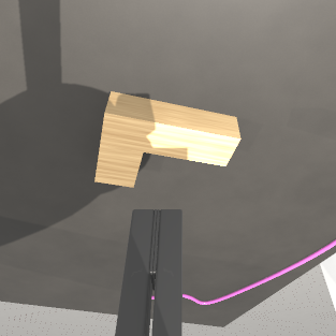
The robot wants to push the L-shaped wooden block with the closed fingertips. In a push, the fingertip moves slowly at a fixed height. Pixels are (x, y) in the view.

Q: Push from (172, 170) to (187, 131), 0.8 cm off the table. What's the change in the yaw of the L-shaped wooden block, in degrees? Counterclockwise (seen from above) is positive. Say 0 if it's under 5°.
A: 23
